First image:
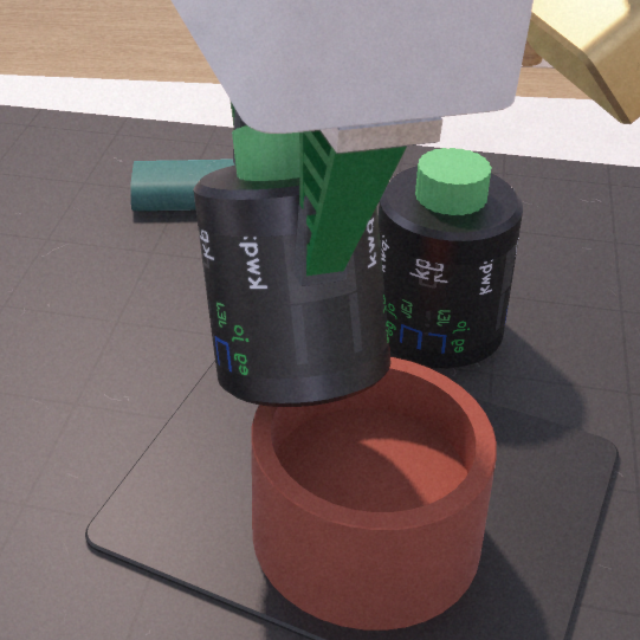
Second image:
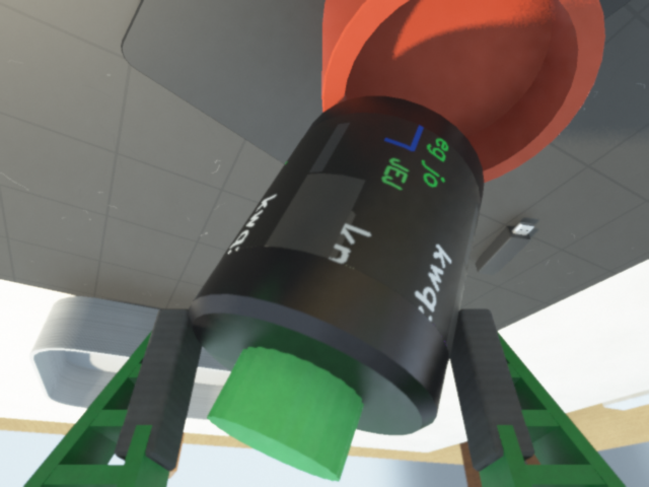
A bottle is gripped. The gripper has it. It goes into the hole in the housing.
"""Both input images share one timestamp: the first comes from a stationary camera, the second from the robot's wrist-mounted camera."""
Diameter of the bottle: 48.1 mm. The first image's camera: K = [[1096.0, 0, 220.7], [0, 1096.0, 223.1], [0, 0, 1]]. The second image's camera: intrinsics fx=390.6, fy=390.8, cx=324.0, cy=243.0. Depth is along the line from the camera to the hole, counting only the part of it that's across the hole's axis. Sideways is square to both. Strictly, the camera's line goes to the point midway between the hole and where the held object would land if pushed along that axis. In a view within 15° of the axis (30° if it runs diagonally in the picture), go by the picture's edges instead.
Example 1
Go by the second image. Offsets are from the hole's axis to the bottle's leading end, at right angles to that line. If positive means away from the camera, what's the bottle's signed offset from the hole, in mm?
+8 mm
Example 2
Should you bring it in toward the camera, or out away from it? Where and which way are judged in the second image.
In toward the camera
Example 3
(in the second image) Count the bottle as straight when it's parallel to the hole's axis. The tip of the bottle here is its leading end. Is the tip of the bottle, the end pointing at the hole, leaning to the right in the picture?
Yes
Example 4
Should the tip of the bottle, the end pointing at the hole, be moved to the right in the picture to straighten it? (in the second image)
No
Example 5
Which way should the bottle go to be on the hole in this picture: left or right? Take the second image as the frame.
right
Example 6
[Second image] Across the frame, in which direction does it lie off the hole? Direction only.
left
